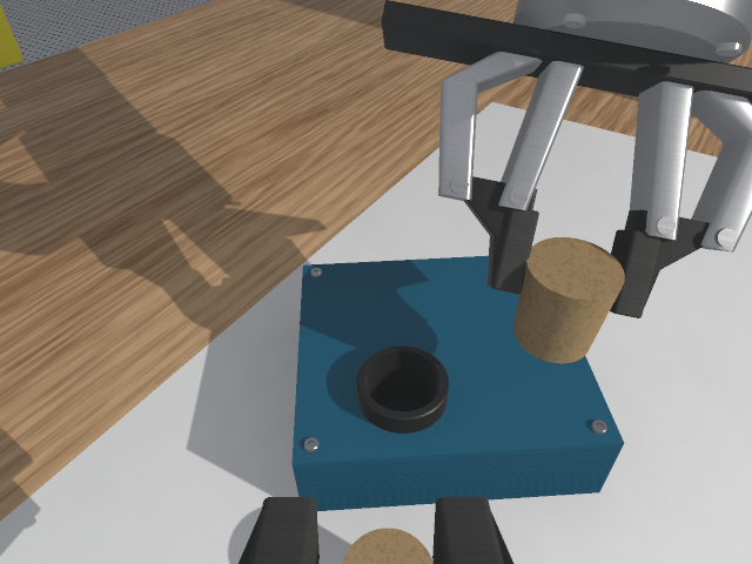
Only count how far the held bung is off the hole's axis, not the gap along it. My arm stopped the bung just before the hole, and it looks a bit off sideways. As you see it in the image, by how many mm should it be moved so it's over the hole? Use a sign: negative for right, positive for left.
+40.7 mm

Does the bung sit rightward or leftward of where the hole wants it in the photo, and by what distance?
Rightward, 40.7 mm

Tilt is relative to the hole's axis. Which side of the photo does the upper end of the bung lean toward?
The right.

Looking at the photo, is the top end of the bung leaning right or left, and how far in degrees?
Right, 2°

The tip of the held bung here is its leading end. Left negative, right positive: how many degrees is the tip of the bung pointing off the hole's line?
-2°
